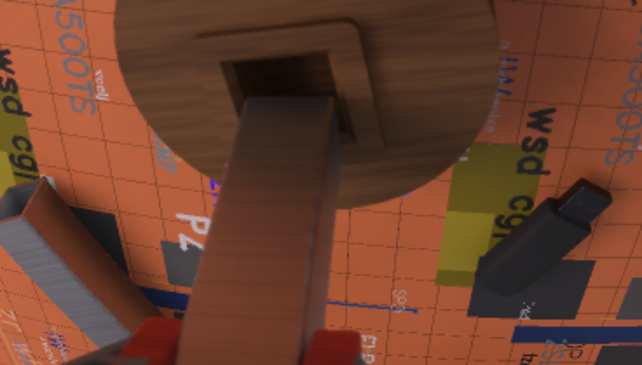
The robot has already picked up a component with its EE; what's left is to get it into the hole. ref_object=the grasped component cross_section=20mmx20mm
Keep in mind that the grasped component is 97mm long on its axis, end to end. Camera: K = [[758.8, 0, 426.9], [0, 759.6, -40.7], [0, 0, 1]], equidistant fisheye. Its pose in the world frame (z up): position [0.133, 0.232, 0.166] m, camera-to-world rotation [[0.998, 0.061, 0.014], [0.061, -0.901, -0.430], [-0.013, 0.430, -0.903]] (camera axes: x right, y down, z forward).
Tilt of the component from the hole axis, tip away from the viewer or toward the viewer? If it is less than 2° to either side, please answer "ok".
ok
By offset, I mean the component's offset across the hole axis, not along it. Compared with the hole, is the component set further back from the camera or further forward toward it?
Further back
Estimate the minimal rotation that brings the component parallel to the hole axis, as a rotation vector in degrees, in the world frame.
[-1, -2, 0]
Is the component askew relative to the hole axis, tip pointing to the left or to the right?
left
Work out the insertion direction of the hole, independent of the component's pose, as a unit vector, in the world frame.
[0.00, 0.00, -1.00]
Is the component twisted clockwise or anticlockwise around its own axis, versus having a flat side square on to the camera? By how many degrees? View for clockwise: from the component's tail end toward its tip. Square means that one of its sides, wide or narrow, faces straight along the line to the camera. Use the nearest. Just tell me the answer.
anticlockwise, 15°
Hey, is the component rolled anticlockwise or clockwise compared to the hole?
clockwise
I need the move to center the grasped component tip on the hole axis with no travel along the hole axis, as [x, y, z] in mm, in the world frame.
[-1.4, 6.2, 0.0]
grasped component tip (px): [294, 132]
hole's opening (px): [289, 103]
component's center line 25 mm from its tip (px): [279, 210]
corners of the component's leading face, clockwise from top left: [244, 96], [334, 96], [342, 165], [257, 165]
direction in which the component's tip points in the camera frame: [-0.02, -0.44, 0.90]
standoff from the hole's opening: 2 mm
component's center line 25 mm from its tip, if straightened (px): [275, 209]
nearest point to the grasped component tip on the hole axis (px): [287, 110]
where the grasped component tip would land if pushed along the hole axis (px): [296, 125]
